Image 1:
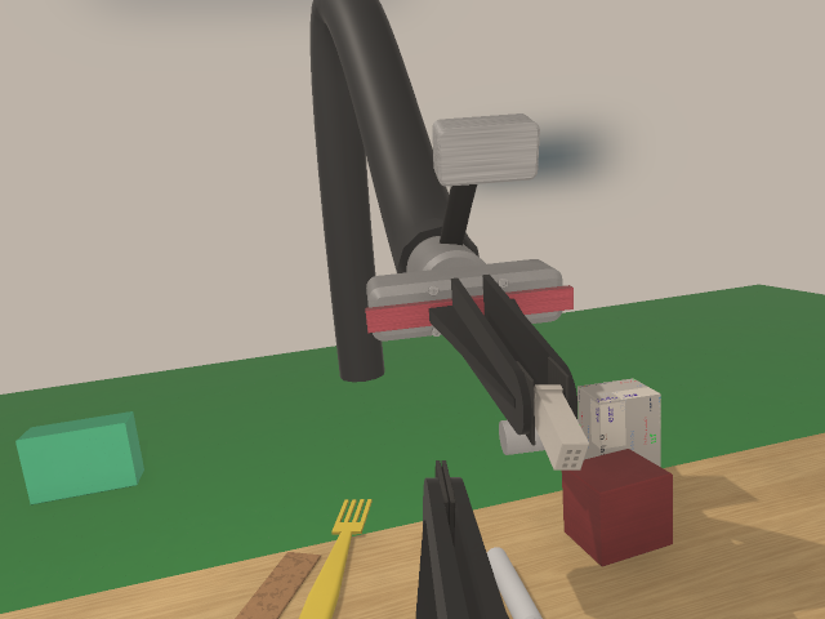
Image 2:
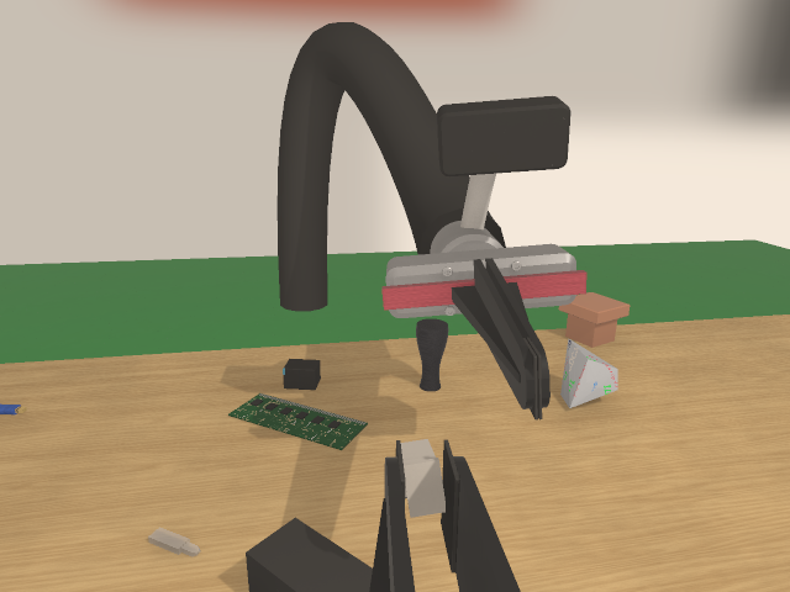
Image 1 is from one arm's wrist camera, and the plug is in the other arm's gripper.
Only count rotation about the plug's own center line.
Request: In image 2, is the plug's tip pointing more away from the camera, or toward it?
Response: away

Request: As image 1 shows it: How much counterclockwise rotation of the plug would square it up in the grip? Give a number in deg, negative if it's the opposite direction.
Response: 8

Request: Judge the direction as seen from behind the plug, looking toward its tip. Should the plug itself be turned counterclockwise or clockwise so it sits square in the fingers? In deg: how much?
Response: 8° clockwise

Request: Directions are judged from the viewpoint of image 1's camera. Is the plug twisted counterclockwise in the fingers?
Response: no
